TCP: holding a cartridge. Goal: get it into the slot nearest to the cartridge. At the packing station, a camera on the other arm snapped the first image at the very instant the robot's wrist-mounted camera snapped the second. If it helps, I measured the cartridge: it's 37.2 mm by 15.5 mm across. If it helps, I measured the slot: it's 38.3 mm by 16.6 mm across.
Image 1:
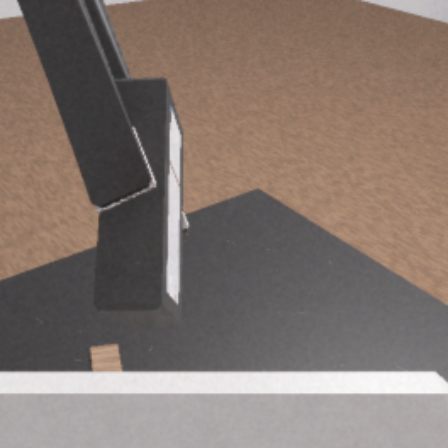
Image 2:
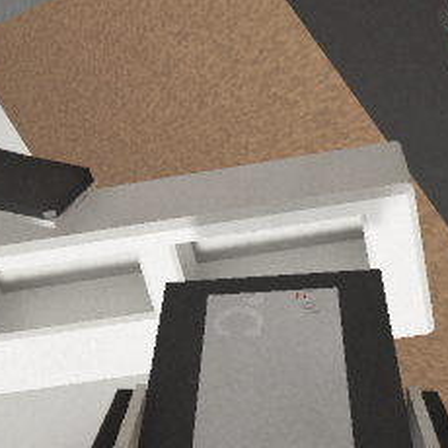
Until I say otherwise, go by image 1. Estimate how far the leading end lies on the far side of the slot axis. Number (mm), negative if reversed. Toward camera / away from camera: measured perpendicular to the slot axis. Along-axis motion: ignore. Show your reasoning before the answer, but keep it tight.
Image 1: leading end at (141, 320), slot at (173, 406)
Image 2: leading end at (276, 304), slot at (274, 265)
Let g be the gap along the axis, d the offset away from image 1's camera, and s the offset to the right in image 1
s ≈ -8.2 mm
In image 1 it looks 19.1 mm out along the axis: 1.0 g - 0.02 d = 19.1
In image 2 it looks 0.2 mm across the axis (right is positive): 0.97 d + 0.23 s = 0.2
Solving: g = 19.1 mm, d = 2.2 mm
Answer: 2.2

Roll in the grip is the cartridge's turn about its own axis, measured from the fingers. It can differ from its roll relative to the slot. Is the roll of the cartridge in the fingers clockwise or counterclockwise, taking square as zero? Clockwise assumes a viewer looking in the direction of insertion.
counterclockwise

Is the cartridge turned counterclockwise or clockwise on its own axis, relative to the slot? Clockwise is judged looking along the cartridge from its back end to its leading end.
clockwise
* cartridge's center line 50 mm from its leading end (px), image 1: (147, 130)
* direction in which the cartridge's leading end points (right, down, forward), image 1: [0.00, 0.90, -0.44]
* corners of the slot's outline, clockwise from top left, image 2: (173, 247), (361, 218), (373, 283), (191, 309)
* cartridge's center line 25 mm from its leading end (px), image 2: (277, 433)
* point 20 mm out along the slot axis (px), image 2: (275, 344)
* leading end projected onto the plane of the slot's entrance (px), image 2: (274, 232)
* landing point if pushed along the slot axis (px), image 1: (138, 407)
